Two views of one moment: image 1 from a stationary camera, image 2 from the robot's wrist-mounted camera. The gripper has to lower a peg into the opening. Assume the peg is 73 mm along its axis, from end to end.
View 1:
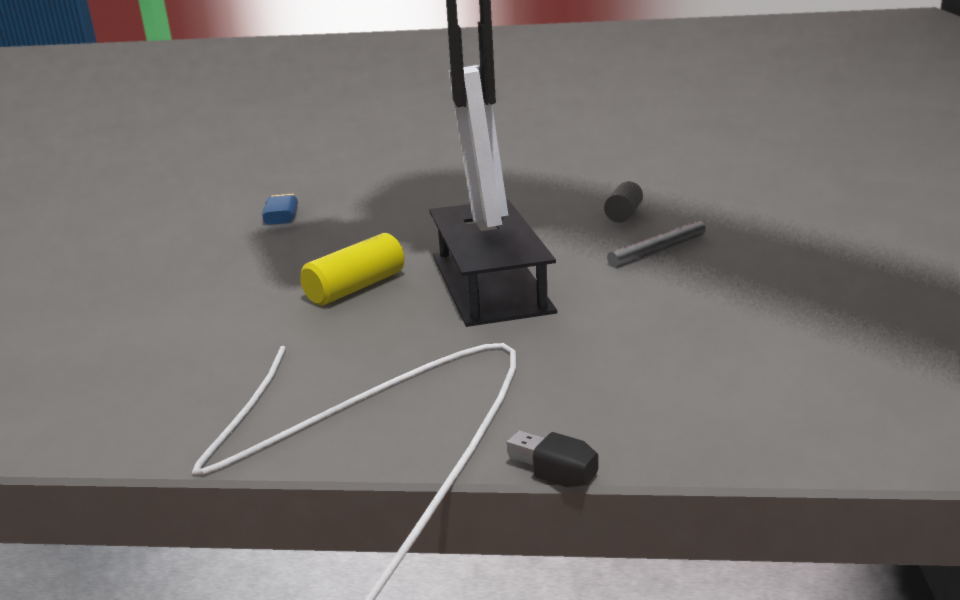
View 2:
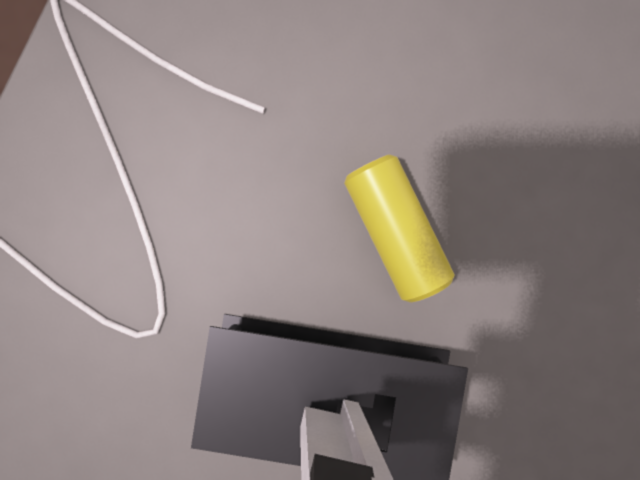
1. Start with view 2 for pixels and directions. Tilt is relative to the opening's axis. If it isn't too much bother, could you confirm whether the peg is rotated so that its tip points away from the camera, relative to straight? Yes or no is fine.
Yes

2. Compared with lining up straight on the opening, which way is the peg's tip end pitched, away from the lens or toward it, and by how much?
Away from the lens, 4°

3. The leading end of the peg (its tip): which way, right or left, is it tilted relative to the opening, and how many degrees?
Left, 4°

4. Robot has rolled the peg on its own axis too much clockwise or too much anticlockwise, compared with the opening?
clockwise

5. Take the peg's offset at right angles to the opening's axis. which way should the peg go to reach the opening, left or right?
right

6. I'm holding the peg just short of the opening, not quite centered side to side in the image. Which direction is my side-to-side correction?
Rightward.

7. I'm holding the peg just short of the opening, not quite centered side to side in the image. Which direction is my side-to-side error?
Leftward.

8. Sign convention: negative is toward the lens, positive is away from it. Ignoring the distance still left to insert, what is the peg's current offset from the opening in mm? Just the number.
-2.8

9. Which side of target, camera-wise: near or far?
Near.

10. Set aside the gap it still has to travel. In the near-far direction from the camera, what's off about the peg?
It's too near the camera.
